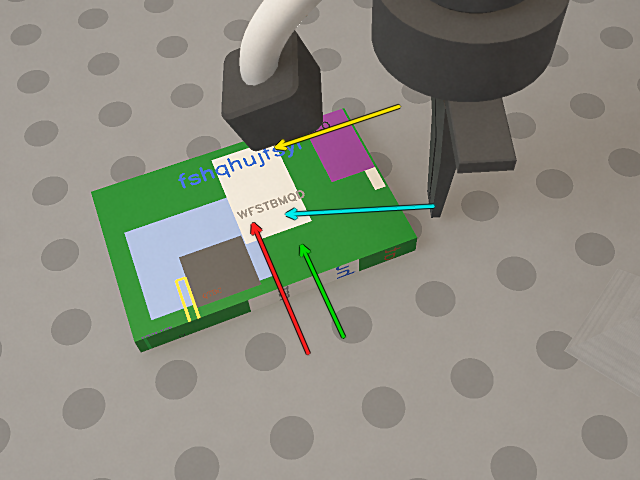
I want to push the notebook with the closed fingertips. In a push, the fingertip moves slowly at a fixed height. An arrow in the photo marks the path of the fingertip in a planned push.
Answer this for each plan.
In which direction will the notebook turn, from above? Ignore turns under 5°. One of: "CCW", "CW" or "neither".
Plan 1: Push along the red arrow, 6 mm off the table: neither
